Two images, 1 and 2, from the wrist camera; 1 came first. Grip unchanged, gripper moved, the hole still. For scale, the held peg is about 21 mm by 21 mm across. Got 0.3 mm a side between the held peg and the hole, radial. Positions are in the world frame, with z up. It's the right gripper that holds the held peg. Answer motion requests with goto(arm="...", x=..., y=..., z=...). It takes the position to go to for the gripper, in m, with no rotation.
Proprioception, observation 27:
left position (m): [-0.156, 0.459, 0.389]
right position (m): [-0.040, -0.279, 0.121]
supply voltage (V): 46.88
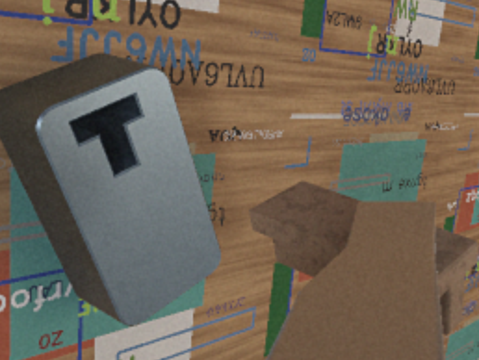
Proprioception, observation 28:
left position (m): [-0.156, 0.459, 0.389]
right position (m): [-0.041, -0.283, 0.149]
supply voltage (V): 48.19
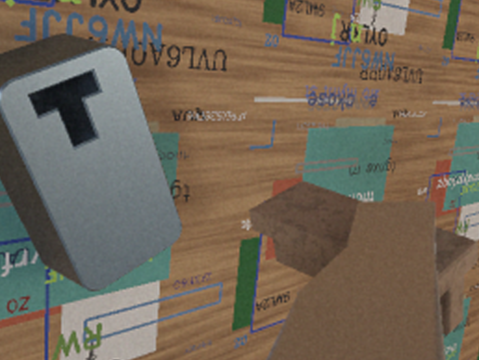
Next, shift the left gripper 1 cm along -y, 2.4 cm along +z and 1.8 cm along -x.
goto(arm="left", x=-0.174, y=0.449, z=0.413)
